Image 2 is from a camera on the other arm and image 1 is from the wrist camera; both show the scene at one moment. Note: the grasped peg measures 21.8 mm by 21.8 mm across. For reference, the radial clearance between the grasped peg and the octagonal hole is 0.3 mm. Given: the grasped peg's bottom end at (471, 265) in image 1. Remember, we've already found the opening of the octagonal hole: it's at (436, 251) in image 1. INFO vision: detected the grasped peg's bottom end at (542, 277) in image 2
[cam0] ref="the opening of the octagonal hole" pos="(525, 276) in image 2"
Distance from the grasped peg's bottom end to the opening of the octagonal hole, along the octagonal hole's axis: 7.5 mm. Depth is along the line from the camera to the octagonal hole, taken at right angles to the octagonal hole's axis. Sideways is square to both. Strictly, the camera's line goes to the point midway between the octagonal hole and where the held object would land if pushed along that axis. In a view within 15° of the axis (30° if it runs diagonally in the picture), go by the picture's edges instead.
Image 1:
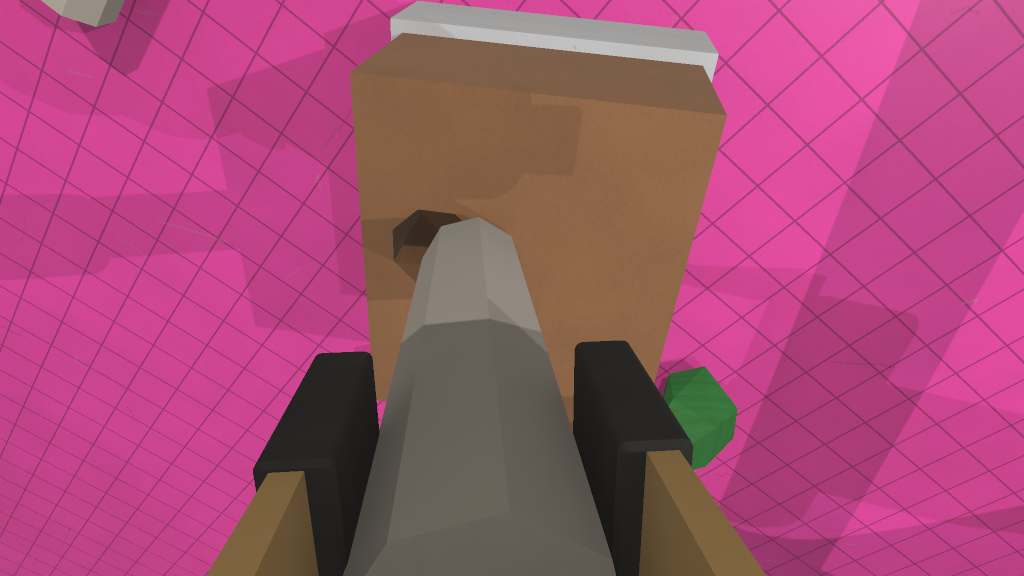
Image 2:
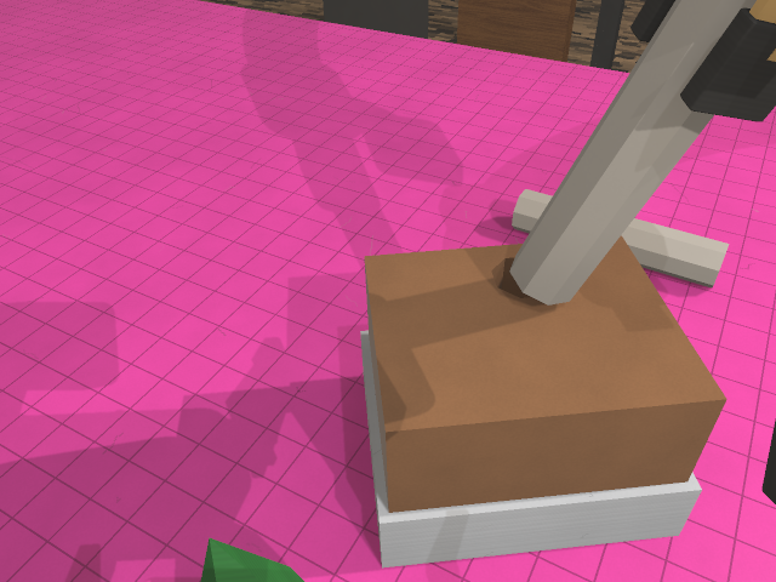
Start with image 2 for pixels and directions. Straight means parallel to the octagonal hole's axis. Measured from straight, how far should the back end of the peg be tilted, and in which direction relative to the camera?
4°, away from the camera

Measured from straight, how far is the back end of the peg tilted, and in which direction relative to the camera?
4°, toward the camera

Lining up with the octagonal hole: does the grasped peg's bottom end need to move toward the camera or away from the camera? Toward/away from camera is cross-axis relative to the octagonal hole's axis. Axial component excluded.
Away

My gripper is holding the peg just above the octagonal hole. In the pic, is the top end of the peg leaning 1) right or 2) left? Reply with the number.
1

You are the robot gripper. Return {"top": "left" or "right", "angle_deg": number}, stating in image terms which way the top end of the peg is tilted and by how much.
{"top": "right", "angle_deg": 19}
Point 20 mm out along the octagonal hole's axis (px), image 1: (415, 295)
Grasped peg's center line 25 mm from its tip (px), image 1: (472, 299)
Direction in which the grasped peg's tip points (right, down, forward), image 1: [-0.08, -0.31, 0.95]
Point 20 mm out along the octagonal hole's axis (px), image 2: (532, 229)
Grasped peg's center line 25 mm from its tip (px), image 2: (578, 225)
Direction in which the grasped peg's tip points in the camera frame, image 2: [-0.28, 0.63, 0.73]
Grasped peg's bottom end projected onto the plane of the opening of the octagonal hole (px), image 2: (539, 294)
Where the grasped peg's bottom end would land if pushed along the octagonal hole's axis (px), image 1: (477, 249)
